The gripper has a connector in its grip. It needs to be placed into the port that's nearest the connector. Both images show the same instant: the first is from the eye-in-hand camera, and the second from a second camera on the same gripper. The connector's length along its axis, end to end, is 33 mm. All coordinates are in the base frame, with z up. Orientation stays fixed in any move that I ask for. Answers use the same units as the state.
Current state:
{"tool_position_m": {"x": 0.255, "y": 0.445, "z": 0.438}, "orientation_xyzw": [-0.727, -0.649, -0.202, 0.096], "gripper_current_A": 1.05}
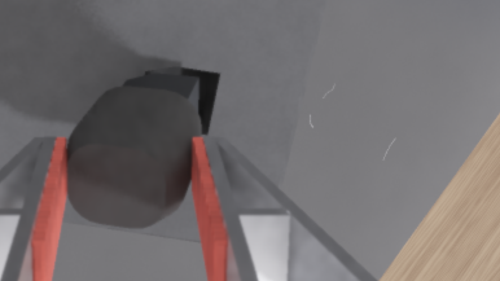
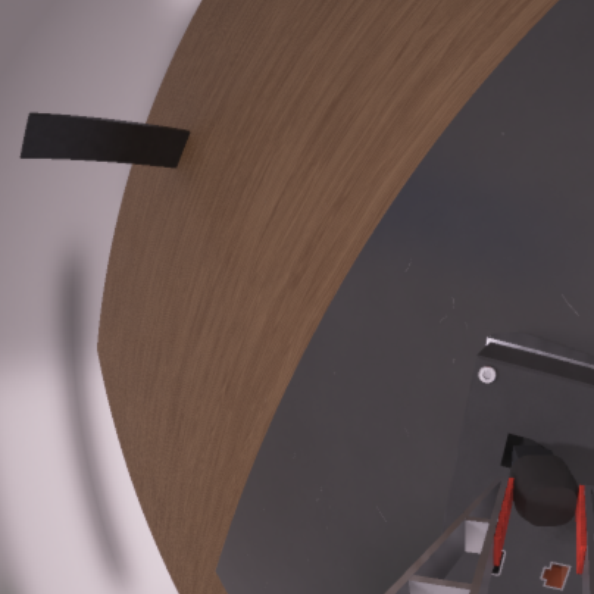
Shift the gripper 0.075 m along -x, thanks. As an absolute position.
{"x": 0.180, "y": 0.445, "z": 0.438}
